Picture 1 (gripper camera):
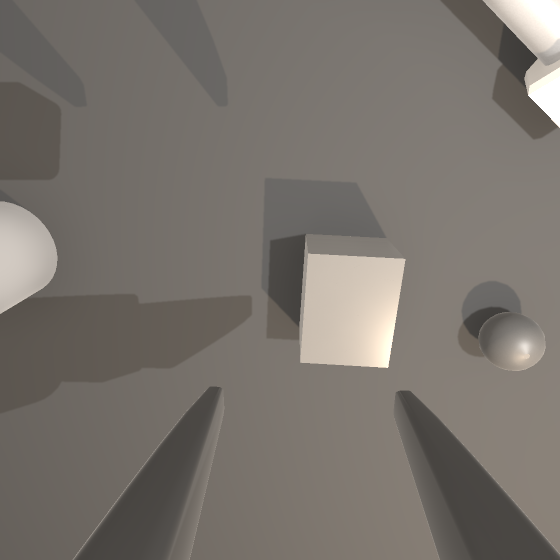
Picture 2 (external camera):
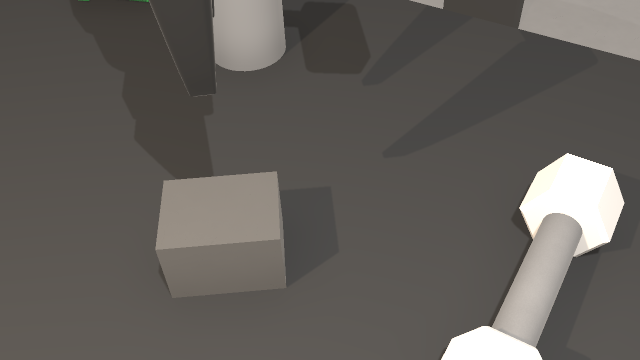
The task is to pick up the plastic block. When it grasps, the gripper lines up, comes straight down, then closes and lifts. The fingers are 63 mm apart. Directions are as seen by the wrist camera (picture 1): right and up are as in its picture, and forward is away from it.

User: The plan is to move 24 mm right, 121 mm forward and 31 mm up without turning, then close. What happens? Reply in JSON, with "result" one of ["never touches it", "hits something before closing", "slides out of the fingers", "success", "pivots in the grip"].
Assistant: {"result": "hits something before closing"}

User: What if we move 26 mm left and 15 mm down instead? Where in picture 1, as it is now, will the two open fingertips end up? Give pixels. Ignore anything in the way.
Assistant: [153, 438] and [323, 443]

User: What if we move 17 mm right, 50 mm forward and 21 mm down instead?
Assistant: [272, 411] and [399, 413]

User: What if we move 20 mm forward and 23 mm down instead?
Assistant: [230, 439] and [380, 443]

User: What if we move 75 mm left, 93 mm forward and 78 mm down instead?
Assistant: [121, 481] and [224, 484]
